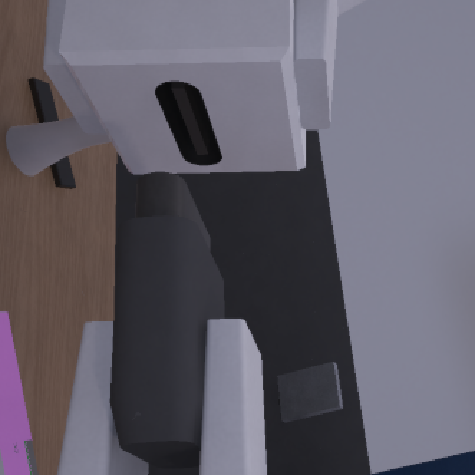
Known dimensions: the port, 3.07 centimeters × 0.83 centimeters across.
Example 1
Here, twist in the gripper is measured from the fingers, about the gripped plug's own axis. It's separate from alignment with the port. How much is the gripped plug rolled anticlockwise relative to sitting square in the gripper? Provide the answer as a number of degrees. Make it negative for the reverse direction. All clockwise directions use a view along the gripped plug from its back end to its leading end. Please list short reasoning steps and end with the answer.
Across its leading end, its midline runs from (154, 214) to (198, 211)
Square in the fingers, that would run from (154, 214) to (198, 211)
So it's rolled about 0°
Answer: 0
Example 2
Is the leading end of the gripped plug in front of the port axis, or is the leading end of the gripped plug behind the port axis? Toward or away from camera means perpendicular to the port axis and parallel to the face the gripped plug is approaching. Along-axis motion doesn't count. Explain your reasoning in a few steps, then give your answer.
Leading end at (176, 212), port at (191, 127)
Gap along the axis ≈ 21.4 mm
Pushed straight in, it lands at (184, 108)
Its miss has a component of 18.4 px toward the viewer
Scale that way ≈ 2.8 px/mm
Offset = 18.4 / 2.8 = 6.6 mm
Answer: in front
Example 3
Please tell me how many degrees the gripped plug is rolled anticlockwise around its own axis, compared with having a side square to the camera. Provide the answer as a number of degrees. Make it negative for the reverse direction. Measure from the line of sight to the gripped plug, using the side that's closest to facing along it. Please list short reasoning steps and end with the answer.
Across its leading end, its midline runs from (154, 214) to (198, 211)
Square to the camera, that would run from (154, 212) to (199, 213)
So it's rolled about 13° anticlockwise
Answer: 13
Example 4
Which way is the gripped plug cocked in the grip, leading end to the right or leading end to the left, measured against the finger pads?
left
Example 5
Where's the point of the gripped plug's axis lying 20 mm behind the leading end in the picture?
(175, 321)
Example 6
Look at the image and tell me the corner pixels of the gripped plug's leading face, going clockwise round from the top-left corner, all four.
(131, 173), (180, 169), (213, 244), (173, 247)
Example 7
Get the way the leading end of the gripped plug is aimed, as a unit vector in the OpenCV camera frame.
[-0.07, -0.92, 0.38]
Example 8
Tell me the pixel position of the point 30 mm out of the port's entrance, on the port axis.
(181, 271)
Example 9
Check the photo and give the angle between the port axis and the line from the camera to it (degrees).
59
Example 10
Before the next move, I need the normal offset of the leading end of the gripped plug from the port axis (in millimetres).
6.8
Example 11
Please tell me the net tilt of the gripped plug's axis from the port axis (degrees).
3
